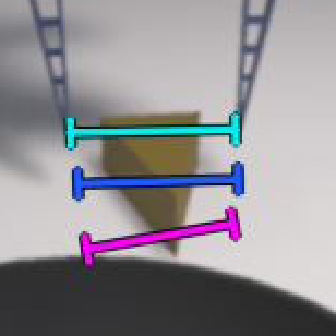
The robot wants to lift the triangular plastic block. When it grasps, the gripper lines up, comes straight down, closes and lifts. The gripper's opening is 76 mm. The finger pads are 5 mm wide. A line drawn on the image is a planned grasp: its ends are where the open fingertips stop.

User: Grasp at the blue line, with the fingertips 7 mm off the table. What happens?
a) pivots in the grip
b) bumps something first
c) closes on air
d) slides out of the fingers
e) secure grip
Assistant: e
